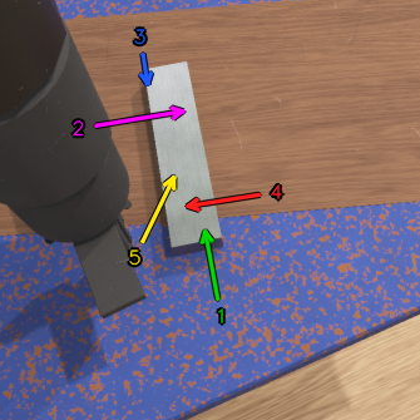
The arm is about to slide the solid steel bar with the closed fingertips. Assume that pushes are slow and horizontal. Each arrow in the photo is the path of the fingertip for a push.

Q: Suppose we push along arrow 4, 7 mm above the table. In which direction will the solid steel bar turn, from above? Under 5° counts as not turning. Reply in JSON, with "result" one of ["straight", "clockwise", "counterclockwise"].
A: {"result": "clockwise"}
